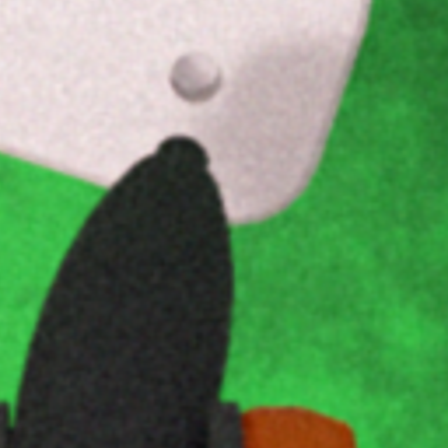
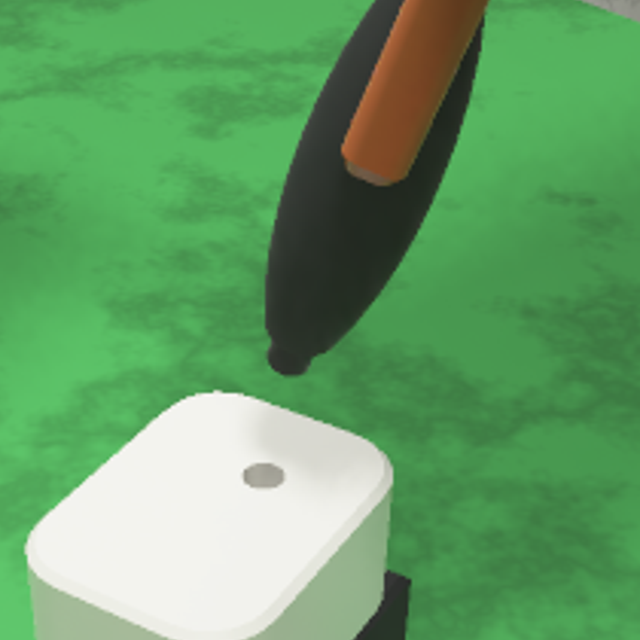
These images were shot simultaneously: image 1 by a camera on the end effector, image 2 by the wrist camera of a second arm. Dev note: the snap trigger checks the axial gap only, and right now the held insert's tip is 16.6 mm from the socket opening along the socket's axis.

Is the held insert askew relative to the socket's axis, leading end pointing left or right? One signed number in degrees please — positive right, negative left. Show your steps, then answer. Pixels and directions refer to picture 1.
Leading end at x=182, y=157
30 mm back along its center line: x=114, y=404
If it were straight, that would be at x=199, y=284
The difference has a component of 83.4 px left
At about 15.23 px/mm, that's 83.4 / 15.23 = 5.5 mm
Its rear end leans asin(5.5 / 30) = 11° that way, so its leading end points right
So: 11
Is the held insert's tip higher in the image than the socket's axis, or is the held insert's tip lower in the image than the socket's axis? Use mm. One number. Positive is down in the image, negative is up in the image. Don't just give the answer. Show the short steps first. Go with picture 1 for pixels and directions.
Leading end at x=182, y=157, socket at x=196, y=76
Gap along the axis ≈ 16.6 mm
Pushed straight in, it lands at x=175, y=106
Its miss has a component of 29.5 px down in the image
Scale that way ≈ 11.15 px/mm
Offset = 29.5 / 11.15 = 2.6 mm
So: 2.6
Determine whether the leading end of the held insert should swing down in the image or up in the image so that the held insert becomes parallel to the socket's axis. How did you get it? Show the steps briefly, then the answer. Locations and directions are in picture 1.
Leading end at x=182, y=157
30 mm back along its center line: x=114, y=404
If it were straight, that would be at x=199, y=284
The difference has a component of 130.4 px down in the image
At about 14.97 px/mm, that's 130.4 / 14.97 = 8.7 mm
Its rear end leans asin(8.7 / 30) = 17° that way, so its leading end points up in the image
So: Down
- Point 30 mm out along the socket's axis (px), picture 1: x=214, y=172
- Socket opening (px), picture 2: x=263, y=476
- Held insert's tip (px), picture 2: x=287, y=360
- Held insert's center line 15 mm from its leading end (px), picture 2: x=331, y=255
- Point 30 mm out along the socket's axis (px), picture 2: x=267, y=229
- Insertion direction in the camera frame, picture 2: [0.01, 0.77, 0.63]
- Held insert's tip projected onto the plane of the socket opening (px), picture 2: x=283, y=490
